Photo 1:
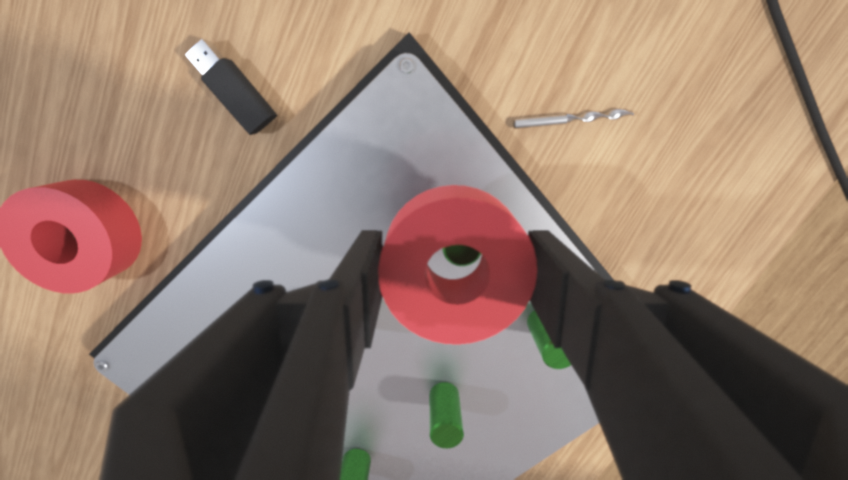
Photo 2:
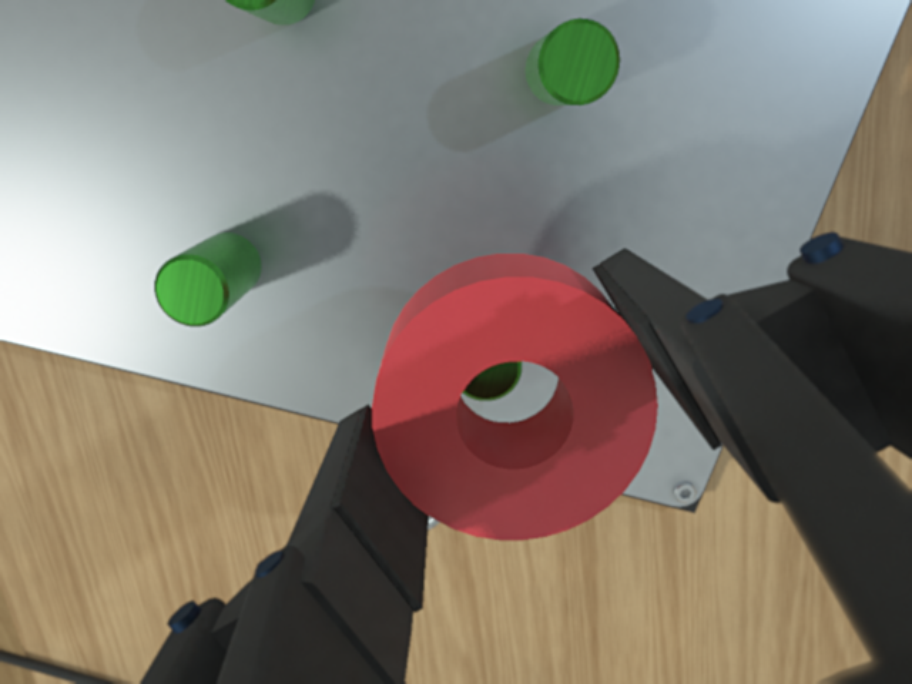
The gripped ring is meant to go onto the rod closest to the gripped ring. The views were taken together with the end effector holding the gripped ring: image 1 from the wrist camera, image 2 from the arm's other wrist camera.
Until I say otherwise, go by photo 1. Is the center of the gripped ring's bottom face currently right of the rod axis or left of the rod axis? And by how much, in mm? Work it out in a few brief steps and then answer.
Leading end at (453, 252), rod at (462, 248)
Gap along the axis ≈ 7.8 mm
Pushed straight on, it lands at (452, 246)
Its miss has a component of 9.8 px left
Scale that way ≈ 2.51 px/mm
Offset = 9.8 / 2.51 = 3.9 mm
So: 3.9 mm left
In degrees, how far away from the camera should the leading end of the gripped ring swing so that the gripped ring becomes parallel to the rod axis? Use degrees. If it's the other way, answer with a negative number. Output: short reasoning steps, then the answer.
If it were straight, the gripped ring would be seen about 20° from end-on
It's seen about 20° from end-on
Its rear end leans 20 - 20 = 0°
So: 0
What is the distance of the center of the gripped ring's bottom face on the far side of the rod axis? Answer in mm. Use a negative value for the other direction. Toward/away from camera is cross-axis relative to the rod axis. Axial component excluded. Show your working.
Photo 1: leading end at (453, 252), rod at (462, 248)
Photo 2: leading end at (507, 375), rod at (486, 369)
Let g be the gap along the axis, d the offset away from photo 1's camera, and s the offset to the right in photo 1
s ≈ -3.9 mm
In photo 1 it looks 0.7 mm out along the axis: 0.34 g + 0.94 d + 0.03 s = 0.7
In photo 2 it looks 1.7 mm out along the axis: 0.34 g - 0.73 d + 0.59 s = 1.7
Solving: g = 7.7 mm, d = -1.9 mm
So: -1.9
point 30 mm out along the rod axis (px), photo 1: (470, 278)
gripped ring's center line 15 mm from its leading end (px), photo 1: (456, 267)
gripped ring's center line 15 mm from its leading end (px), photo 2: (512, 402)
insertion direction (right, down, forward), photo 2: [0.00, -0.30, 0.95]
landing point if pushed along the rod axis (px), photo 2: (504, 363)
